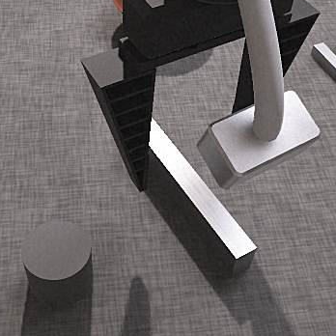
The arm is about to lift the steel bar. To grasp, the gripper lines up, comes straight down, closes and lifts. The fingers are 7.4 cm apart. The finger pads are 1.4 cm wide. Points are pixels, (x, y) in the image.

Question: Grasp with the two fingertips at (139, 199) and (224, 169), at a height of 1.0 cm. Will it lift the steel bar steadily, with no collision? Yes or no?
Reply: Yes
